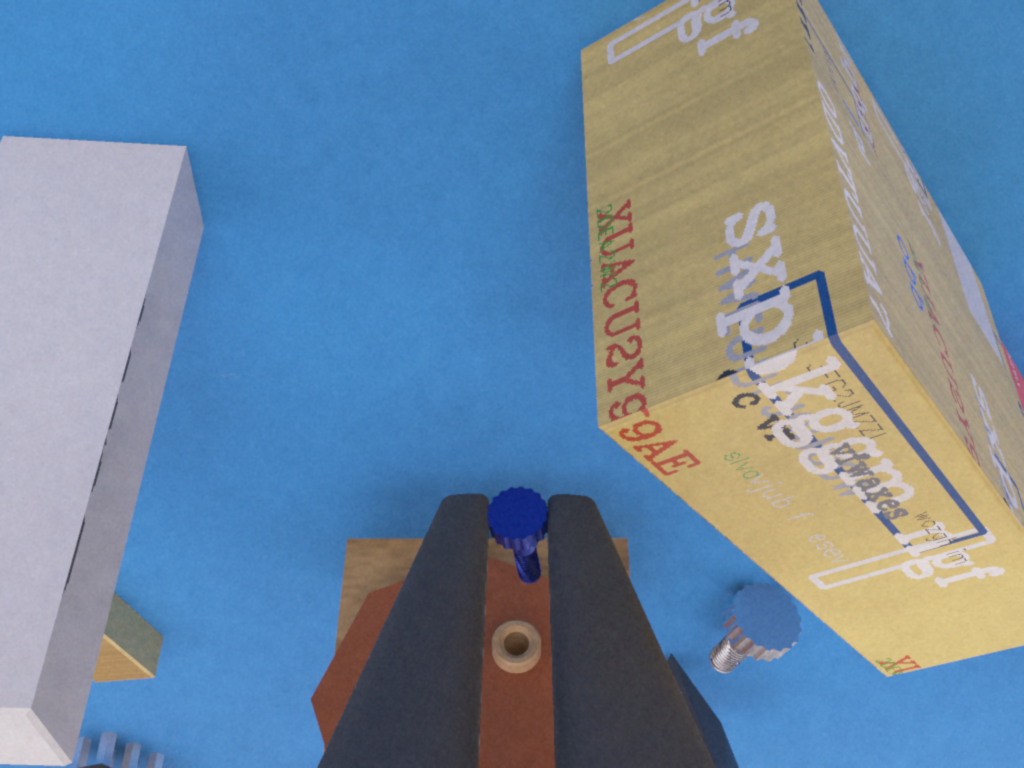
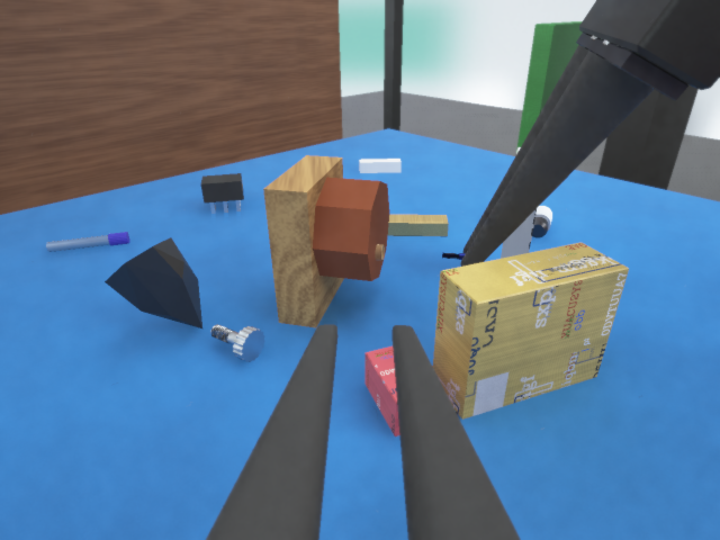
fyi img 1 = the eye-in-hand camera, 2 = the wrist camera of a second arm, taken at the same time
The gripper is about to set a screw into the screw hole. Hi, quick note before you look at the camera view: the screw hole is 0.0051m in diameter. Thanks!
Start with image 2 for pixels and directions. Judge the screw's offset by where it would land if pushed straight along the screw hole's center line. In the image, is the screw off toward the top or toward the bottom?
Top
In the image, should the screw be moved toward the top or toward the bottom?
Bottom
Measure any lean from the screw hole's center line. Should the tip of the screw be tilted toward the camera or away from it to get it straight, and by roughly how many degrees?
Away from the camera, 4.8°
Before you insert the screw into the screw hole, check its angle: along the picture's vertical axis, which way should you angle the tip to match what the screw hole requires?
Up
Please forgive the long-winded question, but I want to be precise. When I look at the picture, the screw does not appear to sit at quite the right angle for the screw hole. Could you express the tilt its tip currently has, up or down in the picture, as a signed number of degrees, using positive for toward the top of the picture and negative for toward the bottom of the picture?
-2.3°
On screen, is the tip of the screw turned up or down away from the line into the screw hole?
down
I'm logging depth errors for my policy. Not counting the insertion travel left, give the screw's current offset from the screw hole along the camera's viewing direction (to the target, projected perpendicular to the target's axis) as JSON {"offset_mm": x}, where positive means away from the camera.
{"offset_mm": -4.2}
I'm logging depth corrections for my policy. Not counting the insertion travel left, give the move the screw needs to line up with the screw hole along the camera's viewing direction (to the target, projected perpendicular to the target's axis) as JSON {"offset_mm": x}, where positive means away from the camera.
{"offset_mm": 4.2}
